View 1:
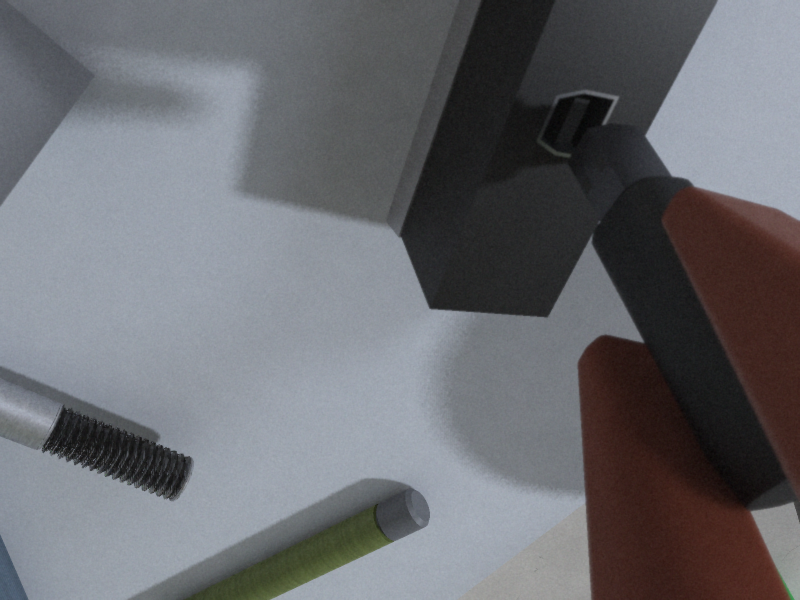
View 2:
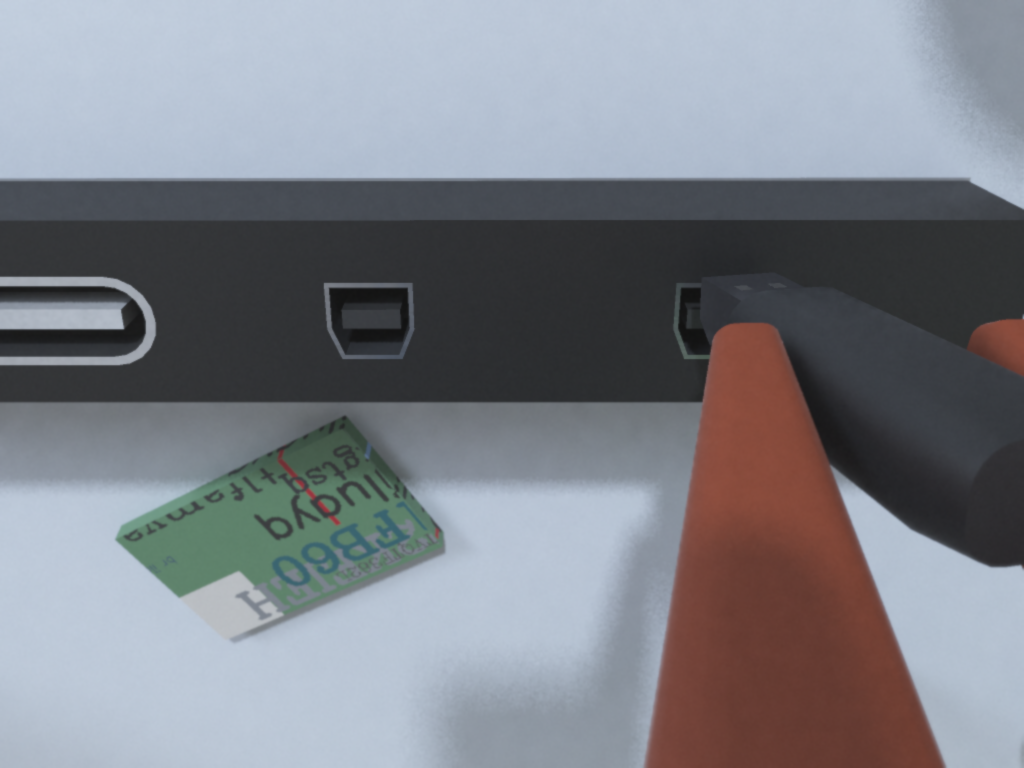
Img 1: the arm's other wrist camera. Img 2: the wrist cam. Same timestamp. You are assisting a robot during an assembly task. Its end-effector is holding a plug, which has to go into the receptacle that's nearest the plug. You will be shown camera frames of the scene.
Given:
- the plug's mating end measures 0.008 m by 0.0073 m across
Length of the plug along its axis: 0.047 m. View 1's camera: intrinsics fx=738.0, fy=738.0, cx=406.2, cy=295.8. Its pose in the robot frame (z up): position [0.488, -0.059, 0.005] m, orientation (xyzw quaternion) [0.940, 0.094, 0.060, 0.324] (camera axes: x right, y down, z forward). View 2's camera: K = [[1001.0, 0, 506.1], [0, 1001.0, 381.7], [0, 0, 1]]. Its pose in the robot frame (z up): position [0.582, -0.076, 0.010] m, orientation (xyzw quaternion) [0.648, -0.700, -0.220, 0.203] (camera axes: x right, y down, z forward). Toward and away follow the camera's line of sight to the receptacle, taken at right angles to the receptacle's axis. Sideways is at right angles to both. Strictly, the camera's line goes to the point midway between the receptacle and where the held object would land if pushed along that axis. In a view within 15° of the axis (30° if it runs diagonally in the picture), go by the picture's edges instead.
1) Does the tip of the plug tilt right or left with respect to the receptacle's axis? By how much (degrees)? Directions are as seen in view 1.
Right, 7°

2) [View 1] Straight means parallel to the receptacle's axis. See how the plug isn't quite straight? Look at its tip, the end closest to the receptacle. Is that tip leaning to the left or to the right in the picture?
Right

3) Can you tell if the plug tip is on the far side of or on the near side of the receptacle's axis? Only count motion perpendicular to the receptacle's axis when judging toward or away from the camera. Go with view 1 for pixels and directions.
Far side

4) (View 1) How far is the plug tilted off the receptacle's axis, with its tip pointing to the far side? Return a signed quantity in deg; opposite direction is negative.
-10

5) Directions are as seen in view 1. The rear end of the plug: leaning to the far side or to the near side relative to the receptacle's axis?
Far side

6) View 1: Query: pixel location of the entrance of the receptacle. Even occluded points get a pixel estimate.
(575, 124)

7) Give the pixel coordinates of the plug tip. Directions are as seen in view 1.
(599, 146)

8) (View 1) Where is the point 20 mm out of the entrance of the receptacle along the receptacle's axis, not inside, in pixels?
(647, 209)

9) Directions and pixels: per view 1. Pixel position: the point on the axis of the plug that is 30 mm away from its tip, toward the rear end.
(712, 333)

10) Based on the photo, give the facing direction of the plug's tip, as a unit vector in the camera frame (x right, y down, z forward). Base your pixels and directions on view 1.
[-0.25, -0.78, 0.57]

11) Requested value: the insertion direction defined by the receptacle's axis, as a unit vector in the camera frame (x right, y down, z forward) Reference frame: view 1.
[-0.24, -0.65, 0.73]

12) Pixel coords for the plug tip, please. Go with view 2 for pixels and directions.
(735, 308)

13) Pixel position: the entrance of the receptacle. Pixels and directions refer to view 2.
(717, 321)

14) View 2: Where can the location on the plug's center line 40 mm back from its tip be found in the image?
(972, 454)

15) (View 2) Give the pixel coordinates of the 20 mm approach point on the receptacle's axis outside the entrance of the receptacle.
(759, 397)

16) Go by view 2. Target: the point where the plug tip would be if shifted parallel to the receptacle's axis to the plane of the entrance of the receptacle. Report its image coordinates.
(729, 298)

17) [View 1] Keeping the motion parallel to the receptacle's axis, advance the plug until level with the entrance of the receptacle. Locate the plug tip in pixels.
(588, 134)
